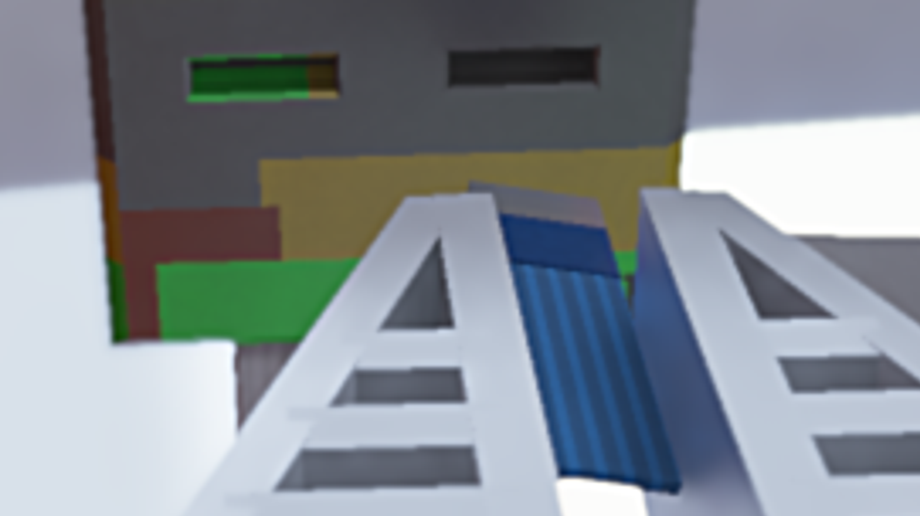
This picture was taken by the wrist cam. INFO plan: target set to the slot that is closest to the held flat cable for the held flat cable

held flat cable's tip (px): (531, 198)
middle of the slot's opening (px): (521, 69)
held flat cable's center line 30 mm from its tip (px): (597, 464)
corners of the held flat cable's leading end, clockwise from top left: (469, 180), (597, 198), (593, 216), (465, 198)
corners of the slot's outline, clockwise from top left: (448, 53), (595, 49), (593, 85), (448, 89)
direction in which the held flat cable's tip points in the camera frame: [0.01, -0.46, 0.89]
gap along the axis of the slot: 8.3 mm
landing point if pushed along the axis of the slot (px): (517, 133)

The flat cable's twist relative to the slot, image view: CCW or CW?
CW

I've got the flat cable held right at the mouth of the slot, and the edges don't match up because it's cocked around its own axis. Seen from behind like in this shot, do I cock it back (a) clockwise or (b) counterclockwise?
b

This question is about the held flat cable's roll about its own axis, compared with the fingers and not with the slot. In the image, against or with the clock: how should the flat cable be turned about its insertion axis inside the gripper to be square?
against the clock

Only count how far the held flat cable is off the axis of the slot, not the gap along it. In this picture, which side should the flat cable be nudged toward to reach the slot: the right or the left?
It should be nudged toward the right.

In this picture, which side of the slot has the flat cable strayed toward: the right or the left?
It has strayed toward the left.

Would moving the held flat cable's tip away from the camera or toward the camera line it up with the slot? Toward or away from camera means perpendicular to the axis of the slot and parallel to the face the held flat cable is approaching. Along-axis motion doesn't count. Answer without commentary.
toward

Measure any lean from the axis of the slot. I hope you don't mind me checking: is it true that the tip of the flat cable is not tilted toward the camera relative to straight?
Yes

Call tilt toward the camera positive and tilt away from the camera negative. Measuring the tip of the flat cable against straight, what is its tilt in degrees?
-4.6°
